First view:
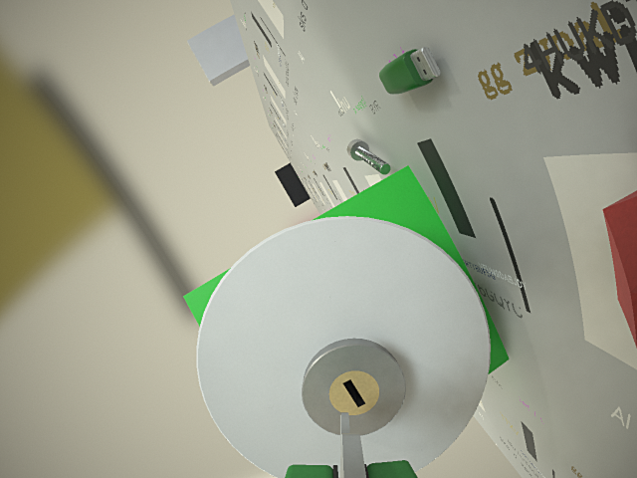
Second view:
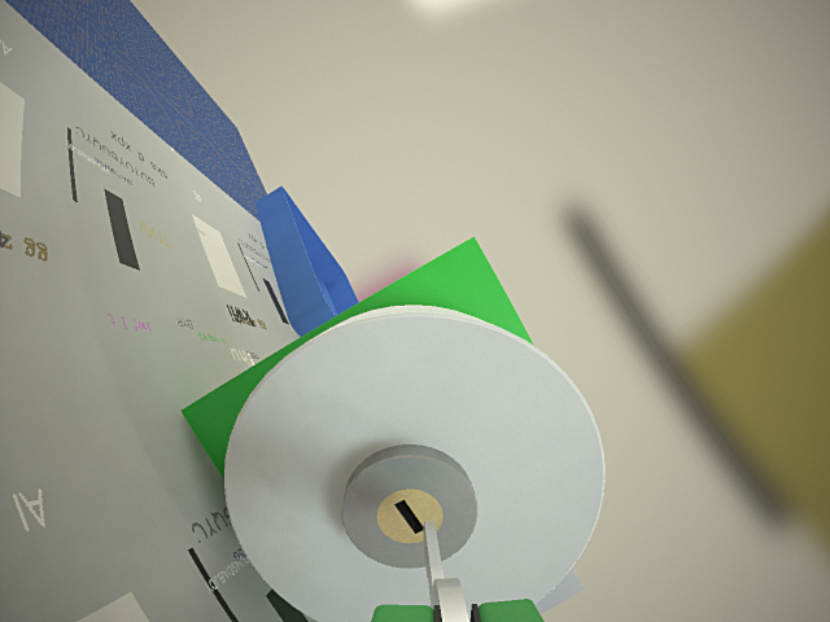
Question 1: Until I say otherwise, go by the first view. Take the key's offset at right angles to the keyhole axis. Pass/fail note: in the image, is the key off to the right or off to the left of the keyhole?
Off to the left
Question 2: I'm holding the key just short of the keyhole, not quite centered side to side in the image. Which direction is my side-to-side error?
Leftward.
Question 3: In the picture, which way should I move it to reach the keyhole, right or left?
right
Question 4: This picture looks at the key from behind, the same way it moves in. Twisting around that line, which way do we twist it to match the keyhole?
Counterclockwise.
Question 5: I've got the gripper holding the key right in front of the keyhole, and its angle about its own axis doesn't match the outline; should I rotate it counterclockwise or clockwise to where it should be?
Rotate it 30° counterclockwise.
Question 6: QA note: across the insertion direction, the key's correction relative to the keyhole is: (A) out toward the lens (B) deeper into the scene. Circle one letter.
A
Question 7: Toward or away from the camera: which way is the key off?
Away from the camera
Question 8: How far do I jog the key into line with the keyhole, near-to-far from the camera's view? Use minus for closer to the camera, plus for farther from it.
-1.9 mm
